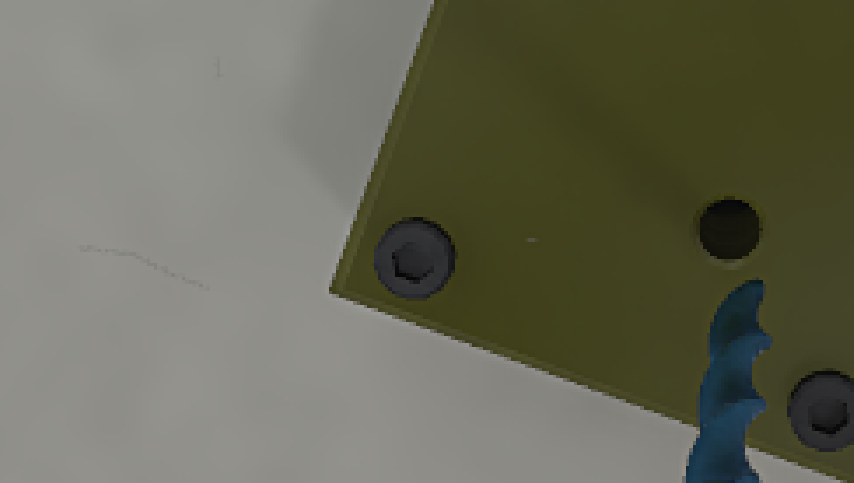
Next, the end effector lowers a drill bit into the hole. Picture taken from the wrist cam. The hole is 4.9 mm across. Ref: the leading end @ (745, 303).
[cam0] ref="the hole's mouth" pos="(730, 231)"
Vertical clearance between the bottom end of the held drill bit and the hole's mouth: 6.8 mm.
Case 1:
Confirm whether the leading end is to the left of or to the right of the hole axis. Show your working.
Leading end at (745, 303), hole at (730, 231)
Gap along the axis ≈ 6.8 mm
Pushed straight in, it lands at (742, 279)
Its miss has a component of 12.7 px right
Scale that way ≈ 13.04 px/mm
Offset = 12.7 / 13.04 = 1.0 mm
Answer: Right
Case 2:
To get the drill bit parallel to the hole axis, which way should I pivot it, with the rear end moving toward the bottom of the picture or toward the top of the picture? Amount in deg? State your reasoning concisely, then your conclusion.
Leading end at (745, 303)
20 mm back along its center line: (731, 412)
If it were straight, that would be at (754, 391)
The difference has a component of 21.2 px toward the bottom of the picture
At about 15.31 px/mm, that's 21.2 / 15.31 = 1.4 mm
Its rear end leans asin(1.4 / 20) = 4° that way, so its leading end points toward the top of the picture
Answer: Up, 4°
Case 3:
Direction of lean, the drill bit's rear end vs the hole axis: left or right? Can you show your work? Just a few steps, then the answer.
Leading end at (745, 303)
20 mm back along its center line: (731, 412)
If it were straight, that would be at (754, 391)
The difference has a component of 22.1 px left
At about 15.9 px/mm, that's 22.1 / 15.9 = 1.4 mm
Its rear end leans asin(1.4 / 20) = 4° that way, so its leading end points right
Answer: Left
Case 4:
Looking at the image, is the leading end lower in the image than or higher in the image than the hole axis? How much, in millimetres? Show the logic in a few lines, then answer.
Leading end at (745, 303), hole at (730, 231)
Gap along the axis ≈ 6.8 mm
Pushed straight in, it lands at (742, 279)
Its miss has a component of 48.4 px toward the bottom of the picture
Scale that way ≈ 12.7 px/mm
Offset = 48.4 / 12.7 = 3.8 mm
Answer: Lower, 3.8 mm
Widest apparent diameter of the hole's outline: 64 px
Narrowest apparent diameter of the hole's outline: 62 px
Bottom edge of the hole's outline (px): (730, 262)
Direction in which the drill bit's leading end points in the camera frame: [0.07, -0.21, 0.97]
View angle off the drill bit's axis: 20°
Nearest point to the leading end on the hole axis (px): (732, 253)
